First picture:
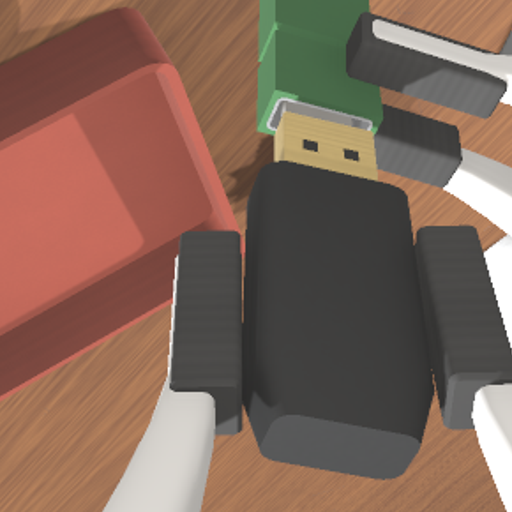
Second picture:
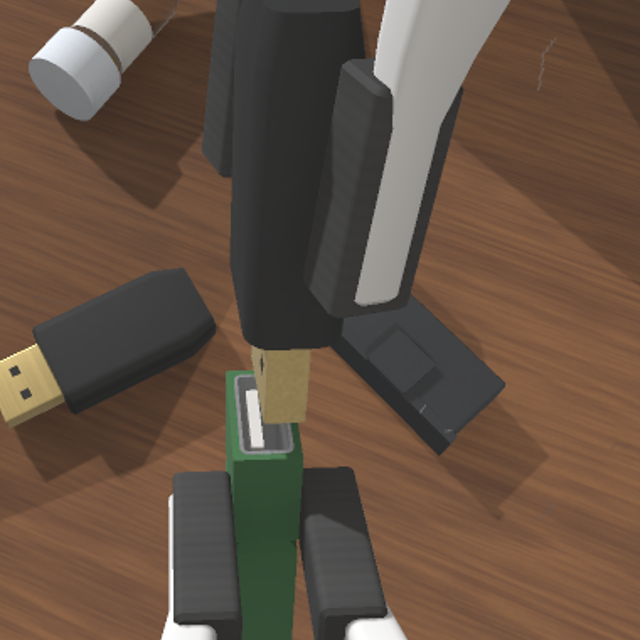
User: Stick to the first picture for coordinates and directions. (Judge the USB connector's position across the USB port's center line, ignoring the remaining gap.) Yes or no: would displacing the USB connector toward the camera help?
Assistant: No
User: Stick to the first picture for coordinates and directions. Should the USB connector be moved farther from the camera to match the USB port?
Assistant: Yes
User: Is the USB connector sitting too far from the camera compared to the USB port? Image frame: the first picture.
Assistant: No
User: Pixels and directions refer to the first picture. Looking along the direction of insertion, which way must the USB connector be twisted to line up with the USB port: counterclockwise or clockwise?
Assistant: clockwise
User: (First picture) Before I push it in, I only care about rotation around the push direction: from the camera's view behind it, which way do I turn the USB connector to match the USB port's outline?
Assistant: Clockwise
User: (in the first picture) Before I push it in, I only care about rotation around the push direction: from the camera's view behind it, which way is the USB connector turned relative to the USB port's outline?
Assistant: Counterclockwise
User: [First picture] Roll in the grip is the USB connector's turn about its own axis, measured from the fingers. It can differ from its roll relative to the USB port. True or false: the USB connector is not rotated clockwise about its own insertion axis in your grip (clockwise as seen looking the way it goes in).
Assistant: False
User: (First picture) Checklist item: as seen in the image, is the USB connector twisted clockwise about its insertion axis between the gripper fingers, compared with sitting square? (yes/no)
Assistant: Yes
